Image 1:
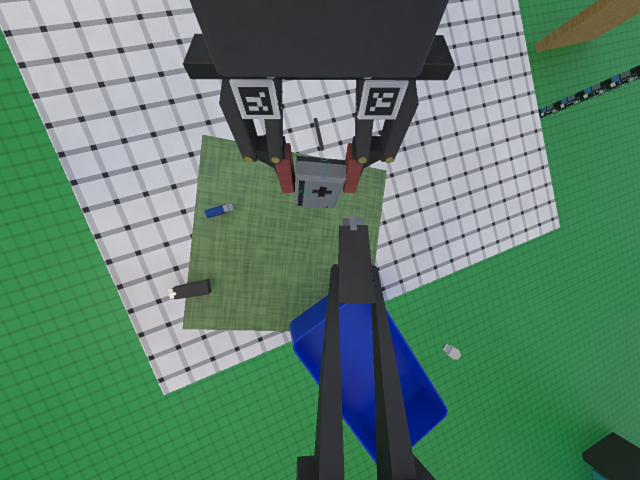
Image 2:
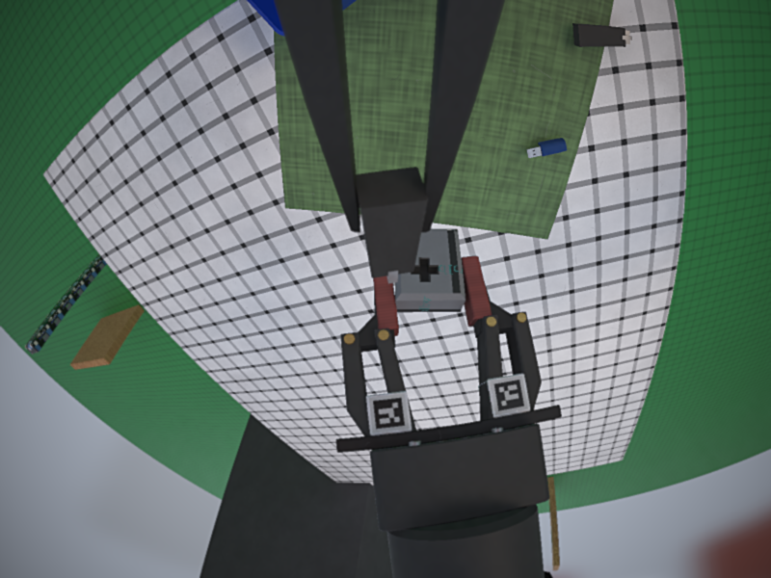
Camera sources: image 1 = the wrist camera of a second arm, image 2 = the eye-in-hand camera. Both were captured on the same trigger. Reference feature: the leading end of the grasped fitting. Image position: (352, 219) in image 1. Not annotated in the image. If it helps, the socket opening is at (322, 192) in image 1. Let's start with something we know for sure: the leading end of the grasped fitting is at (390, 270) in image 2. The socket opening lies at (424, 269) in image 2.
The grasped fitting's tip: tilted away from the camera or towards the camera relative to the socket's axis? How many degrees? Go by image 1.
0°

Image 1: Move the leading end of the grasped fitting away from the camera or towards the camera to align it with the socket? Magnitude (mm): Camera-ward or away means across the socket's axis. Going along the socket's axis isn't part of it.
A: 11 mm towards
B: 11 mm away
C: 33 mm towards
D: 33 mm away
B

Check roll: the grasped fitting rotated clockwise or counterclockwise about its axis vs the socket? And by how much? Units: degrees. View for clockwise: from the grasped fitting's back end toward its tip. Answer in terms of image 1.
Counterclockwise, 10°

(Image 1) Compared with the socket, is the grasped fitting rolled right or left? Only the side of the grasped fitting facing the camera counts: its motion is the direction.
Left

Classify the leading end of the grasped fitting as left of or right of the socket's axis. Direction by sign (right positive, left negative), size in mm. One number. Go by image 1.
18

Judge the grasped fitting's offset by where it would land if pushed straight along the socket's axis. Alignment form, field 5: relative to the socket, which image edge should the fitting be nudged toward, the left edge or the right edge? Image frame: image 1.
Left edge

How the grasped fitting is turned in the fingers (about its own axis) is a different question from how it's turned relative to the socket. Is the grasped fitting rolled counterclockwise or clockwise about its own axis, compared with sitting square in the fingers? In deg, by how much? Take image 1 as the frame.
Counterclockwise, 10°
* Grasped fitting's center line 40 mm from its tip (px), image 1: (355, 289)
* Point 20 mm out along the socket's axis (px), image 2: (428, 245)
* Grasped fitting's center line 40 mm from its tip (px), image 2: (390, 202)
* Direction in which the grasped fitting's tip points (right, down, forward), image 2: [0.01, 0.45, 0.89]
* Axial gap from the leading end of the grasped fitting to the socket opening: 25 mm
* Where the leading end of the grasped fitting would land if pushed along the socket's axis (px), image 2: (390, 298)
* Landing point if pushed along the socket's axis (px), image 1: (350, 181)
